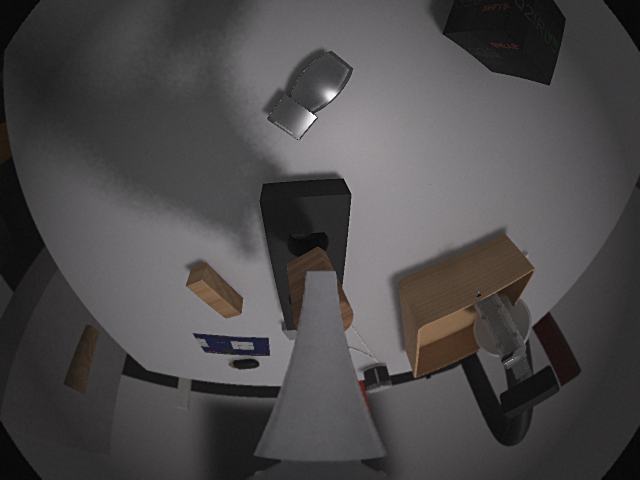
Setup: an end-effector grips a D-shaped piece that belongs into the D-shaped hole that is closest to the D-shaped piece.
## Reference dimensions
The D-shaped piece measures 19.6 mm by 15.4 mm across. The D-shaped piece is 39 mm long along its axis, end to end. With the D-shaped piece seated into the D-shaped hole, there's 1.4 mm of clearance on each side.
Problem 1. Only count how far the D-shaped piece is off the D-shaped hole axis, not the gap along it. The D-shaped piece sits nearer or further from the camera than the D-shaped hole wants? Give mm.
Nearer, 5.6 mm.
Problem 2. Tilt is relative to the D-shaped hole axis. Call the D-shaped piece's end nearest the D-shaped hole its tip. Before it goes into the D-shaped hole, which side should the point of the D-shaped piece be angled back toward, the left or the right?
It should be angled back toward the right.
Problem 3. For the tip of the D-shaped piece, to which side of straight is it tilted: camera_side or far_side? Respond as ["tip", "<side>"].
["tip", "far_side"]
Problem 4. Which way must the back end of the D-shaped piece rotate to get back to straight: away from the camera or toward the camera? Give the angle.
Away from the camera, 15°
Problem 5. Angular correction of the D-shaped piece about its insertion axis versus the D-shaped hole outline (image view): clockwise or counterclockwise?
clockwise
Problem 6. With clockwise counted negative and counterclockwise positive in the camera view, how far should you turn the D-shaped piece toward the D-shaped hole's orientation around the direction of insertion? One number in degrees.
-25°
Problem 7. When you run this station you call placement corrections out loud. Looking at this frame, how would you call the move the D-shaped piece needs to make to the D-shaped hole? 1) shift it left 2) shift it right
2
